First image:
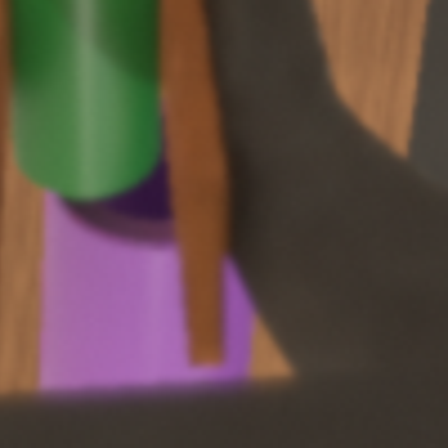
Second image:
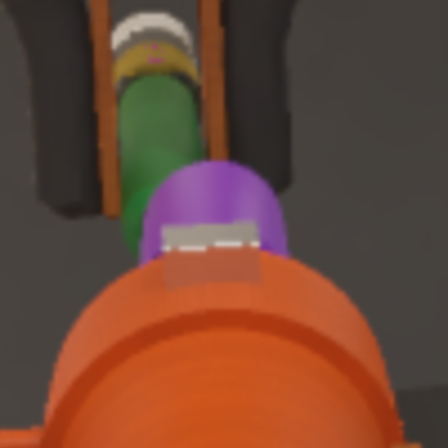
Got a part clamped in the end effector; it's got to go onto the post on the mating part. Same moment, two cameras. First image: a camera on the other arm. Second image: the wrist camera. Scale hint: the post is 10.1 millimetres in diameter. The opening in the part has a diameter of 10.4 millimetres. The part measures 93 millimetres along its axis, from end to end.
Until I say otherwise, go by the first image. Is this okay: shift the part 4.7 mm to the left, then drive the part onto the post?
Not yet. Tilt the part's back end 2.7° to the right, pivoting on its leading end. Then make that move, and push it straight on.
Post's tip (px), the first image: (87, 162)
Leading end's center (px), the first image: (155, 166)
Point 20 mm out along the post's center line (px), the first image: (91, 389)
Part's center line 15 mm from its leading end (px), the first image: (146, 340)
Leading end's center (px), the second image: (213, 227)
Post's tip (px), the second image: (169, 229)
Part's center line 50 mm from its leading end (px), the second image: (221, 430)
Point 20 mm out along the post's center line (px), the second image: (177, 298)
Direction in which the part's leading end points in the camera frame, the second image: [-0.09, -0.20, 0.98]
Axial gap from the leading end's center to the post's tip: 0.5 mm
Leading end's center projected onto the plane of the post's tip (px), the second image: (213, 225)
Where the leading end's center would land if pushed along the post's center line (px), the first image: (155, 160)
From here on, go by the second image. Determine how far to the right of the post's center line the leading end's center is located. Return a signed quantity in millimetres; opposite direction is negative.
+4.7
